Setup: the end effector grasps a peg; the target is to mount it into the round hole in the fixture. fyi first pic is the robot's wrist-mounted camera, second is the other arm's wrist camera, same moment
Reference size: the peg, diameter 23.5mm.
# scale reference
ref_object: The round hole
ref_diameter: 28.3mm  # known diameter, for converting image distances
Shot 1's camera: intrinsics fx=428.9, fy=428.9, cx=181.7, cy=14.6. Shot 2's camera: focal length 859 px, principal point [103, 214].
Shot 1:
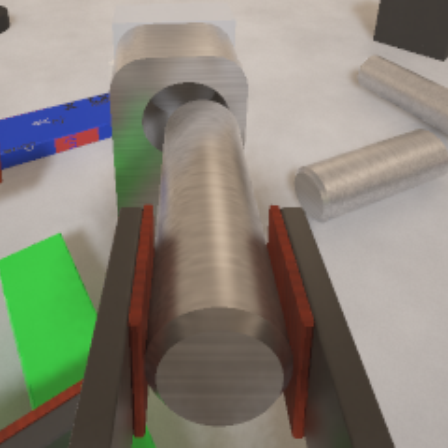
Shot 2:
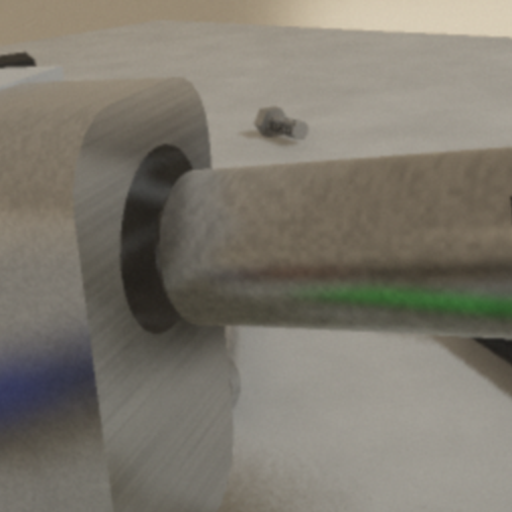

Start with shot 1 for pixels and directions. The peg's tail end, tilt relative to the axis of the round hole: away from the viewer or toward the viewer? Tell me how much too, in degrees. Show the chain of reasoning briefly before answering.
If it were straight, the peg would be seen about 37° from end-on
It's seen about 30° from end-on
Its tail end leans 37 - 30 = 7° toward the viewer, so its tip points away from the viewer
Answer: Toward, 7 degrees
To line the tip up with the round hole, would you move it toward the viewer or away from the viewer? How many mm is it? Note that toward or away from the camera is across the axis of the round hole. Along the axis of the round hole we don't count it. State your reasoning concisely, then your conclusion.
Shot 1: tip at [201, 130], round hole at [186, 121]
Shot 2: tip at [189, 247], round hole at [165, 239]
Let g be the gap along the axis, d the offset away from shot 1's camera, and s the offset to the right in shot 1
s ≈ 4.3 mm
In shot 1 it looks 3.7 mm out along the axis: 0.58 g + 0.82 d - 0.02 s = 3.7
In shot 2 it looks 3.7 mm out along the axis: 0.9 g + 0.21 d + 0.37 s = 3.7
Solving: g = 1.5 mm, d = 3.5 mm
Answer: Toward, 3.5 mm
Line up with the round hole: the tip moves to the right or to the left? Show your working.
Tip at [201, 130], round hole at [186, 121]
Gap along the axis ≈ 1.5 mm
Pushed straight in, it lands at [201, 128]
Its miss has a component of 13.5 px to the right
Scale that way ≈ 3.12 px/mm
Offset = 13.5 / 3.12 = 4.3 mm
Answer: Left
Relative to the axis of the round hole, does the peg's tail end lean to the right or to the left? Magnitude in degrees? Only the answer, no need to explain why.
Left, 3 degrees
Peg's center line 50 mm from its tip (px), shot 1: [210, 255]
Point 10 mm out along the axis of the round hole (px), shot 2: [228, 243]
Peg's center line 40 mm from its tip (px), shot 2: [463, 243]
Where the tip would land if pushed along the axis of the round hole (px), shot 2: [180, 246]
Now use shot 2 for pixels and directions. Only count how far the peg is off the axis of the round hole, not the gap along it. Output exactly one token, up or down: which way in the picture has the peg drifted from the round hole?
down
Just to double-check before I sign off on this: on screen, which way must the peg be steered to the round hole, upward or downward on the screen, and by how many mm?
Upward, 1.0 mm
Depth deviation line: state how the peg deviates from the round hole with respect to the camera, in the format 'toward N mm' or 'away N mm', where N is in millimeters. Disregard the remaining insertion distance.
away 5.5 mm
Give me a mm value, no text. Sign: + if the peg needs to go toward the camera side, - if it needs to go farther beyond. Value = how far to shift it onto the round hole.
5.5
